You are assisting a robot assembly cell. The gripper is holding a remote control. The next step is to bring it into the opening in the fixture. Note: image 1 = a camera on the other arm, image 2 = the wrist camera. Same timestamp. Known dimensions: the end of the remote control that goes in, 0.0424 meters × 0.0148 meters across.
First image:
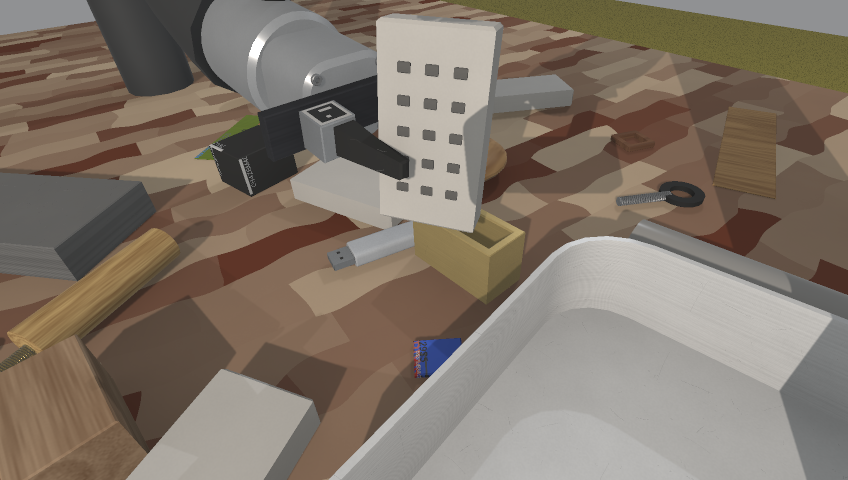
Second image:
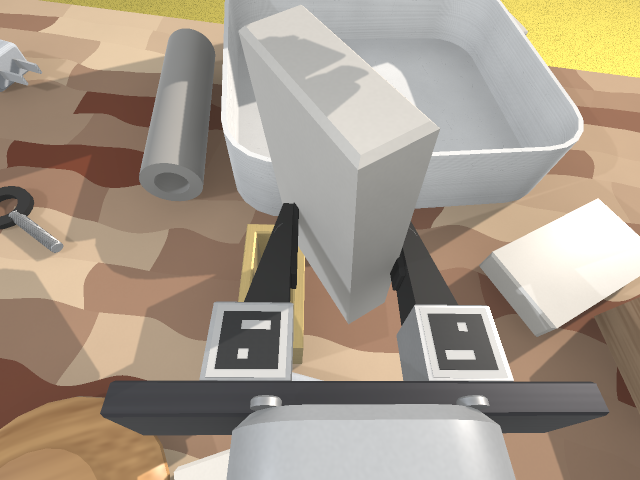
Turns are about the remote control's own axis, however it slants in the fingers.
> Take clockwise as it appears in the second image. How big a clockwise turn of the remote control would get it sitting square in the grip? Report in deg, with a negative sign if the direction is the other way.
+30
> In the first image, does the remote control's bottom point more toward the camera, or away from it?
away
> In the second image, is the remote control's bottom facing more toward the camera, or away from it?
away
